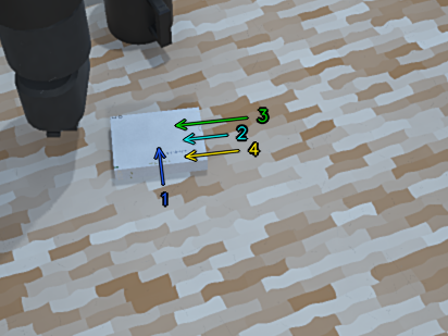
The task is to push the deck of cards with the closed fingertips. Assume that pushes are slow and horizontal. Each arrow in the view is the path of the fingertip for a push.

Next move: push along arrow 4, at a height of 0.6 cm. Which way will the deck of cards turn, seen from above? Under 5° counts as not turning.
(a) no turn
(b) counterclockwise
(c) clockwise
c
